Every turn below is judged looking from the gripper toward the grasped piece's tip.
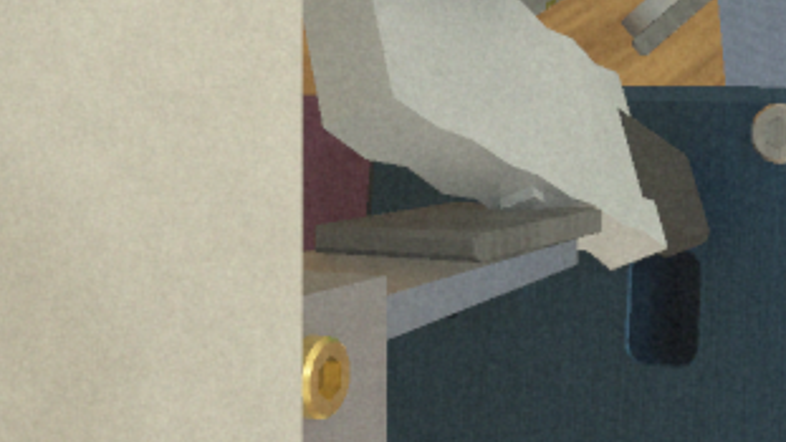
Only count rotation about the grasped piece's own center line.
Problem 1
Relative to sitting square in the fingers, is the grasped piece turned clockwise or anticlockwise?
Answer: anticlockwise
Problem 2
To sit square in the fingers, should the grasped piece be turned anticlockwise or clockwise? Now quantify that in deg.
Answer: 23° clockwise
